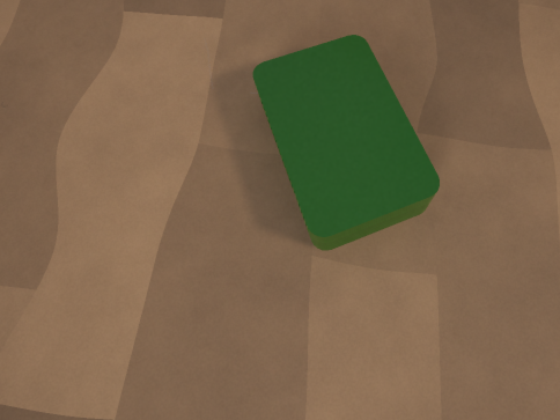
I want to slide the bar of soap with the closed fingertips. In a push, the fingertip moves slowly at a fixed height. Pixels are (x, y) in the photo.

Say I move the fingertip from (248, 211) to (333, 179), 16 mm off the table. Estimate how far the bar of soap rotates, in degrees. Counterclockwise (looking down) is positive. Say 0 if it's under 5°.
10
